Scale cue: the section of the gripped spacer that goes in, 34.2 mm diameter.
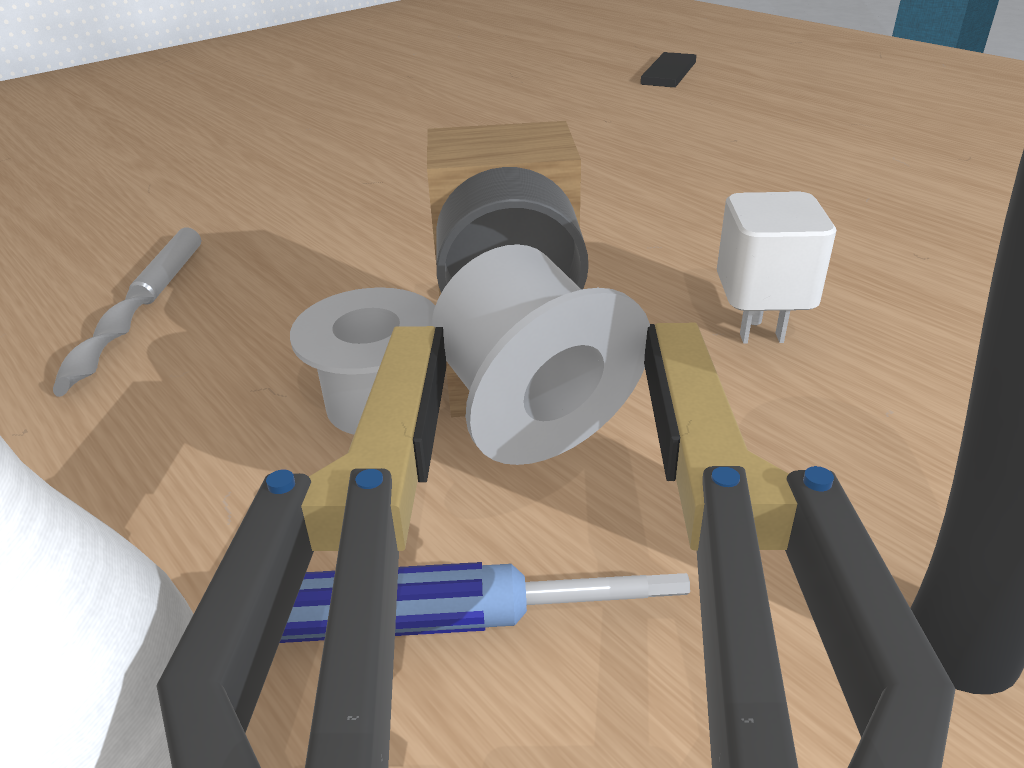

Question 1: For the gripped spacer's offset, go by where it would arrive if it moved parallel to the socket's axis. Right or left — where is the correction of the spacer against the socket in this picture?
Right

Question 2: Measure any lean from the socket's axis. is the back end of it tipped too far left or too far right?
right

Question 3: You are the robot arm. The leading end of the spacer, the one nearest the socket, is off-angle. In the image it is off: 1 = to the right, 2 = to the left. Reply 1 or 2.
2

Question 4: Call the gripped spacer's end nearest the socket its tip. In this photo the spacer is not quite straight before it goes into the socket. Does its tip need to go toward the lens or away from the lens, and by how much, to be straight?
Away from the lens, 11°

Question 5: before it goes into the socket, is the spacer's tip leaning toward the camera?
yes
